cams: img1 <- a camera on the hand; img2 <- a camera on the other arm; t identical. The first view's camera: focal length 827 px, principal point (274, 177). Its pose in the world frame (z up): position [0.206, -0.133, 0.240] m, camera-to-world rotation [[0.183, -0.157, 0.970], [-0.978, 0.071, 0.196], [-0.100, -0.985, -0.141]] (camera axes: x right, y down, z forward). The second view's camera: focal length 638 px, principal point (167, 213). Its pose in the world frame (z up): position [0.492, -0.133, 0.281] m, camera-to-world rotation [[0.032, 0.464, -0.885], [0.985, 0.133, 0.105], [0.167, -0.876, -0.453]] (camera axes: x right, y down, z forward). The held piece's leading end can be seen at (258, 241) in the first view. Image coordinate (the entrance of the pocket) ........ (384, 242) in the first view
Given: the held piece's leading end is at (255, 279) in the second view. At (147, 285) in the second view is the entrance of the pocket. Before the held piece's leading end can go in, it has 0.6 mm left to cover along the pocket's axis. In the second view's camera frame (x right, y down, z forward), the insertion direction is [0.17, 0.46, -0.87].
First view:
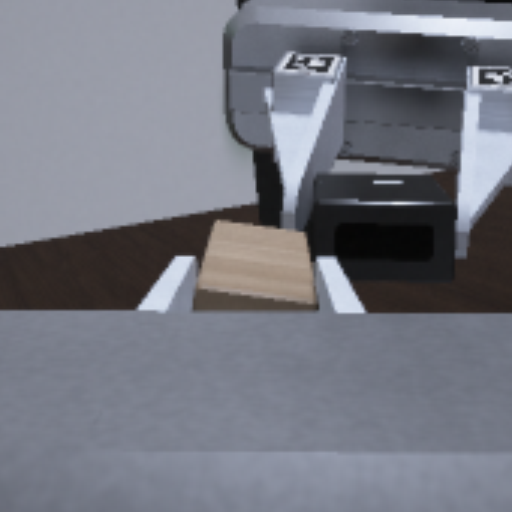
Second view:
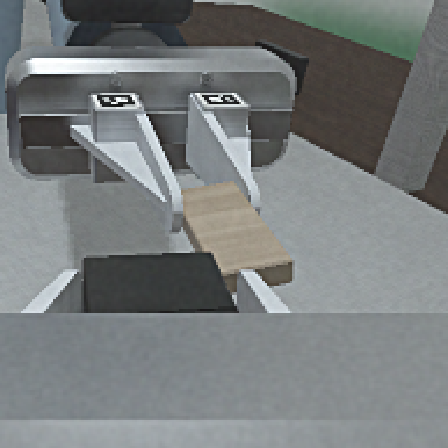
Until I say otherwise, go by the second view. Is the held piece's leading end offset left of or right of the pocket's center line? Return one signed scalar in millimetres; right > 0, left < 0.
23.7
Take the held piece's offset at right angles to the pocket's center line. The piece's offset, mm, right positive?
23.7 mm
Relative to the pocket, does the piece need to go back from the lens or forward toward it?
Forward toward the lens, 10.0 mm.
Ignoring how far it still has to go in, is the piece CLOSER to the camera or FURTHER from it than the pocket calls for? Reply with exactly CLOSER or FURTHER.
FURTHER
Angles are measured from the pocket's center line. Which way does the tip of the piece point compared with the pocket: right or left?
Right
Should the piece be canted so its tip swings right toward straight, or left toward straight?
Left
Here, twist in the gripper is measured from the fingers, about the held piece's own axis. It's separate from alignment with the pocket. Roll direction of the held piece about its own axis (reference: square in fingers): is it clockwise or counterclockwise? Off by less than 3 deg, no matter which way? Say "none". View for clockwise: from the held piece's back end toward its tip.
clockwise
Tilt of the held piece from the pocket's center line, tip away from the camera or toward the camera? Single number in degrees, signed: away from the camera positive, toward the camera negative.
1
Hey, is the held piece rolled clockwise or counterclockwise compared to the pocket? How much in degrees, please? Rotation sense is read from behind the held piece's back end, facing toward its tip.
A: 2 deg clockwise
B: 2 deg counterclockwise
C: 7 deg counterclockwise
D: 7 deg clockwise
D
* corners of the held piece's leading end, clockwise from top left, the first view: (216, 222), (303, 234), (299, 260), (213, 248)
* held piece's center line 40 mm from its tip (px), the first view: (255, 303)
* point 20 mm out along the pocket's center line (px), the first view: (393, 269)
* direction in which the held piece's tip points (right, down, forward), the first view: [-0.01, -0.17, 0.99]
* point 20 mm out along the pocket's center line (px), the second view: (136, 241)
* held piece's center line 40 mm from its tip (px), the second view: (208, 203)
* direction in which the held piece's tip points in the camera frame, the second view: [0.22, 0.46, -0.86]
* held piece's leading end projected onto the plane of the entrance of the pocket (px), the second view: (256, 280)
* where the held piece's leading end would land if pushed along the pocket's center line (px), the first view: (258, 240)
